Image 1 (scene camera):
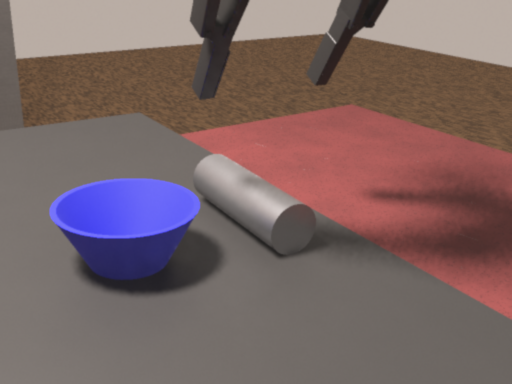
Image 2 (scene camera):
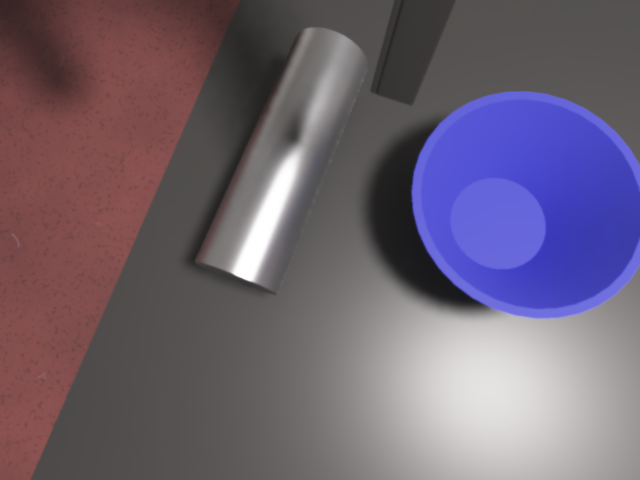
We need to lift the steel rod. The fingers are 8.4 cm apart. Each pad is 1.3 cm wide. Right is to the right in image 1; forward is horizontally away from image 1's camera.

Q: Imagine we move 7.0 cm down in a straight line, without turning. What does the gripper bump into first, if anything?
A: Nothing
